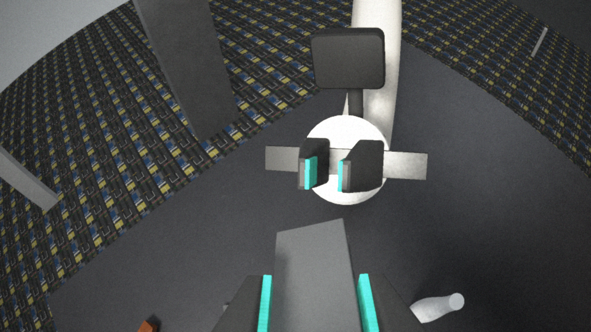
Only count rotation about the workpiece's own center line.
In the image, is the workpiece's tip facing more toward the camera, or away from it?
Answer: away
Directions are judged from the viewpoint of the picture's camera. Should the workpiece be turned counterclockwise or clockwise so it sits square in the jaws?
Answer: clockwise
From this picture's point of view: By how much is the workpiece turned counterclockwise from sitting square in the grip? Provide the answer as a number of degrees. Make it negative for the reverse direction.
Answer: 16
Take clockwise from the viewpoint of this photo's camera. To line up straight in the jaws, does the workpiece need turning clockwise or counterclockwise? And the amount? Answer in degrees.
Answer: clockwise, 16°
